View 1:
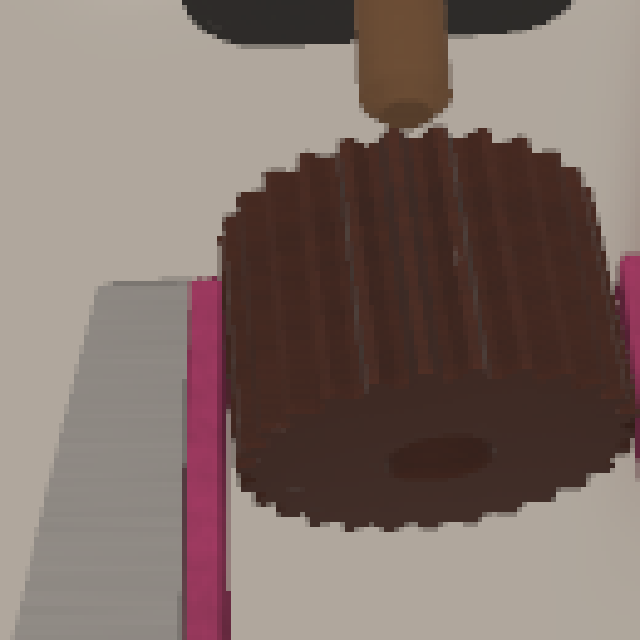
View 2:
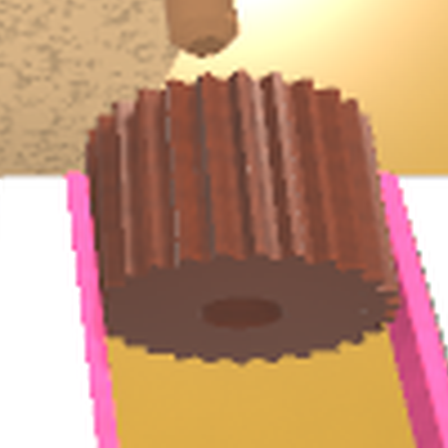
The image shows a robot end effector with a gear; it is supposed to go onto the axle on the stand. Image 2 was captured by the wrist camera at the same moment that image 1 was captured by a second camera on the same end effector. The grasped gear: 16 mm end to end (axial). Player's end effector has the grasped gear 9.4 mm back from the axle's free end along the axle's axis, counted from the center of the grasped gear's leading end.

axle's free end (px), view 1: (406, 115)
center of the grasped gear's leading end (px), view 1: (407, 232)
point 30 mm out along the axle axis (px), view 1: (439, 543)
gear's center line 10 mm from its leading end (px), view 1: (427, 374)
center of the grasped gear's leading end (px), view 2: (224, 142)
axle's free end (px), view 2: (206, 47)
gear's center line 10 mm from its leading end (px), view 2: (235, 249)
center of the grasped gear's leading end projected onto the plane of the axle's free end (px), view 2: (209, 51)
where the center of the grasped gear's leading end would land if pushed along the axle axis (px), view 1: (399, 110)
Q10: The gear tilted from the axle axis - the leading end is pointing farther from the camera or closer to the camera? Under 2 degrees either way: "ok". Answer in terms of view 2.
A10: ok
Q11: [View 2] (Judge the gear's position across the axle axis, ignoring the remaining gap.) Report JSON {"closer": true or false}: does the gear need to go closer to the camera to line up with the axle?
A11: {"closer": true}
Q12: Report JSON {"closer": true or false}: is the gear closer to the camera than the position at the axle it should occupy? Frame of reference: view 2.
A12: {"closer": false}
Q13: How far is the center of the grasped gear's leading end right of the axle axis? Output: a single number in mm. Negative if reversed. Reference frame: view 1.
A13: -0.5
